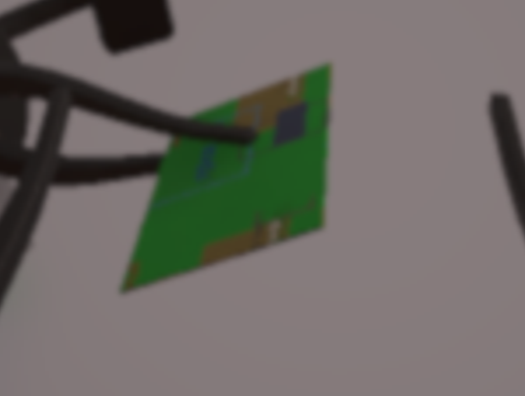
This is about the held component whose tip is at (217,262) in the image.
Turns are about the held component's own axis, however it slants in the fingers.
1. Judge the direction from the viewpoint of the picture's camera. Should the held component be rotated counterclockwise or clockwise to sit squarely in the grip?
Clockwise
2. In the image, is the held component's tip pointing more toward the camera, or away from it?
Toward
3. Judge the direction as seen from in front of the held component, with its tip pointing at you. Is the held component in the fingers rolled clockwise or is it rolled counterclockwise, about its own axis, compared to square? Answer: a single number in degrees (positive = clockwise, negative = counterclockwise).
-15
